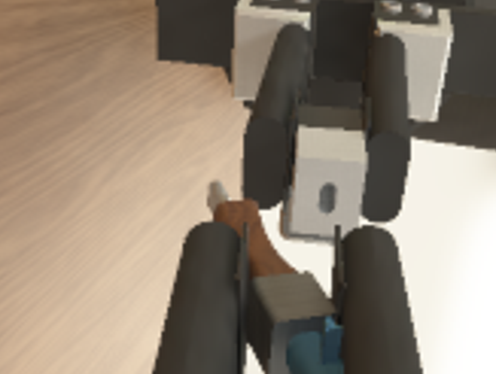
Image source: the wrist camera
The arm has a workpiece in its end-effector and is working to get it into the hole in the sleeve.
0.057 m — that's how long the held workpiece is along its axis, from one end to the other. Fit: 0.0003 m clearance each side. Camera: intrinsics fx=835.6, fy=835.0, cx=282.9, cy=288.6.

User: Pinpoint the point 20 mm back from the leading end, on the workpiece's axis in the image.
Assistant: (248, 252)
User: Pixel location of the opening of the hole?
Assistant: (327, 198)
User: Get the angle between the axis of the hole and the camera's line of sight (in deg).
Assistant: 29
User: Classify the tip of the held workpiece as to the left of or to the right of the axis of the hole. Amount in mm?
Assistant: 20.9 mm left
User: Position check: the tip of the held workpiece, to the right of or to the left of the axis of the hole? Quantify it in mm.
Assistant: 20.9 mm left
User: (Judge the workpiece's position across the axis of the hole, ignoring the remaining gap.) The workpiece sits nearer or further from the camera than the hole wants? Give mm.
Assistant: Nearer, 3.3 mm.
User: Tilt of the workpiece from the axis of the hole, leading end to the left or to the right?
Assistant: Left
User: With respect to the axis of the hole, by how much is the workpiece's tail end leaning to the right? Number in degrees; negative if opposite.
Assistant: 21
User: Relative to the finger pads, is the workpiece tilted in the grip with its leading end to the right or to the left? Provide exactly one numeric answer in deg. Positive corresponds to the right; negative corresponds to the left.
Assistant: -21
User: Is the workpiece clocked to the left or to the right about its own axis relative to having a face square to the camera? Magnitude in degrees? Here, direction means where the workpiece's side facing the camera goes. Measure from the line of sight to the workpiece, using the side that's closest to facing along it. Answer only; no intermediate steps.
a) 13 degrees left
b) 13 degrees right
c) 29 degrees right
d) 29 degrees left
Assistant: c
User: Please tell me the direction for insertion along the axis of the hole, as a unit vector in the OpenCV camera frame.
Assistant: [0.02, -0.57, 0.82]
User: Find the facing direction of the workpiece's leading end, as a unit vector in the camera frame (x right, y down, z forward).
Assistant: [-0.34, -0.56, 0.76]
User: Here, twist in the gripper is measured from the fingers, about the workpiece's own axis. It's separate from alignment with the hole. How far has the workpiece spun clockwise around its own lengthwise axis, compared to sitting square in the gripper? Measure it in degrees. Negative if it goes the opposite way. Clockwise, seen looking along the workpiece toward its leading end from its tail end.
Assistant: 4
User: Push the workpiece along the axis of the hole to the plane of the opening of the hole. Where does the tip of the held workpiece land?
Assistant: (217, 175)
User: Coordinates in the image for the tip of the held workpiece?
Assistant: (214, 194)
